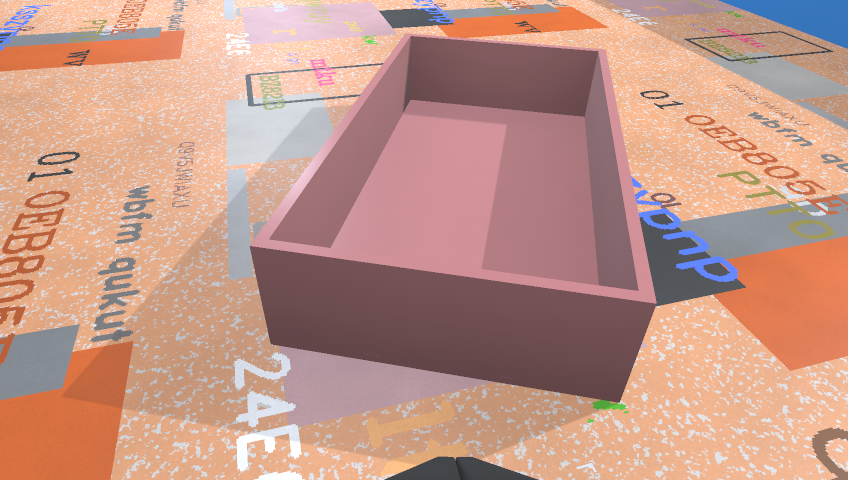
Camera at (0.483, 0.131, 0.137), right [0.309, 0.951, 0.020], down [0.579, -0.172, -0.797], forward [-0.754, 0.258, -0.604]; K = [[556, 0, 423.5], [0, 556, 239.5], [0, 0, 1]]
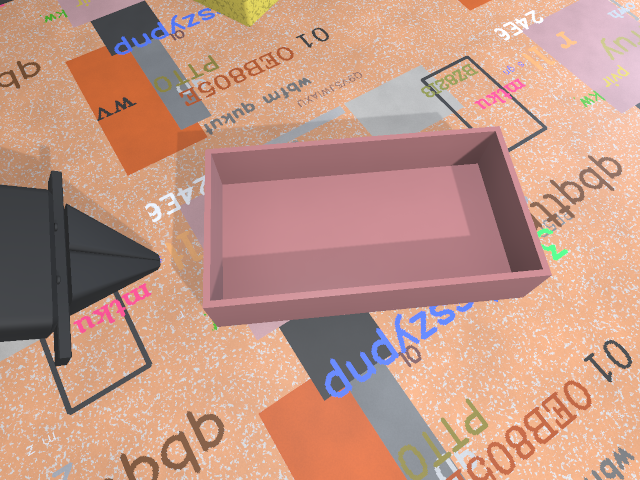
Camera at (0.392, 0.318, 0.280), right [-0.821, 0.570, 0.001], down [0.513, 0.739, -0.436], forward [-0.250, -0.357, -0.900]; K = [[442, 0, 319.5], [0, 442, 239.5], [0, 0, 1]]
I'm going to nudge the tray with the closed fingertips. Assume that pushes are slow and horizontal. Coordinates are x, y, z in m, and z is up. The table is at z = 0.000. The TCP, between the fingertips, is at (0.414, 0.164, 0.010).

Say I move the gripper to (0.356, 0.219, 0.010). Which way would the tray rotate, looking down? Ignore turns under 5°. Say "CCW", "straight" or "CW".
CCW
